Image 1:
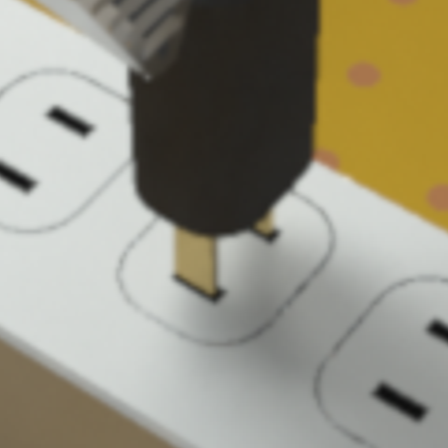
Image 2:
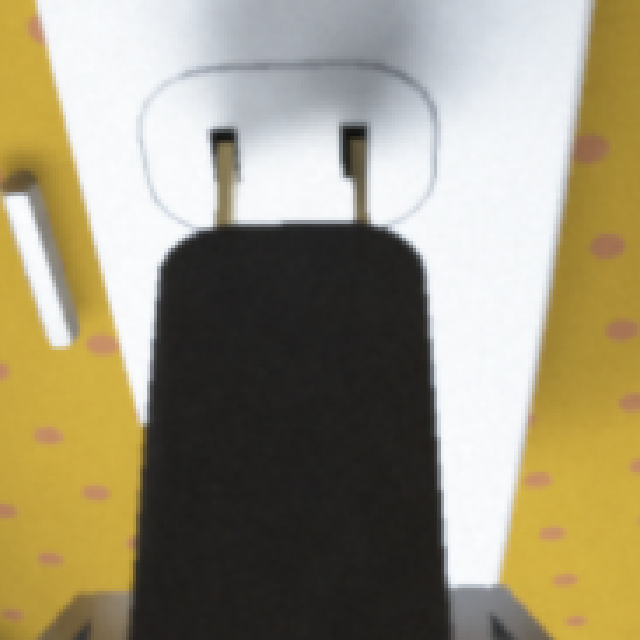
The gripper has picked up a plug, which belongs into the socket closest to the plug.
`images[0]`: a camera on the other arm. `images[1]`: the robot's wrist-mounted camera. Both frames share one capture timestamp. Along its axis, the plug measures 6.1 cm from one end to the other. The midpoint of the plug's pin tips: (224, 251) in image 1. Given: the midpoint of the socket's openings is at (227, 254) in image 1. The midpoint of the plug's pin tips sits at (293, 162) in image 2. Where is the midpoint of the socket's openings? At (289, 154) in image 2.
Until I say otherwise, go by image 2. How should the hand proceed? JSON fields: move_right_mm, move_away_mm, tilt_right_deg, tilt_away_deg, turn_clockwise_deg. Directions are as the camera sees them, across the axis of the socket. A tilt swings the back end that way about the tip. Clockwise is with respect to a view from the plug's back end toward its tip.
{"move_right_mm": -0.4, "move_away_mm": 0.0, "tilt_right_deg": 0, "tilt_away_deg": 0, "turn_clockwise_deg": 0}
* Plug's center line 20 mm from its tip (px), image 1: (224, 152)
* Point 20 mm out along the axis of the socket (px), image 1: (226, 156)
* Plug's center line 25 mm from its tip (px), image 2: (292, 357)
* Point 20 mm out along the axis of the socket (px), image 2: (287, 304)
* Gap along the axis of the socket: 1.2 mm
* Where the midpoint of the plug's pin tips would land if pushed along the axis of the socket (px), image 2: (293, 154)
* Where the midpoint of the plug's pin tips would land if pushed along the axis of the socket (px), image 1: (224, 256)
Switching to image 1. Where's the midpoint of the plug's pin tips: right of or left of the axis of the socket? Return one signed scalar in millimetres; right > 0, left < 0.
-0.3
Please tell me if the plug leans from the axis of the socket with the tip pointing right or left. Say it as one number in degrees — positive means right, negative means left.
-0.1
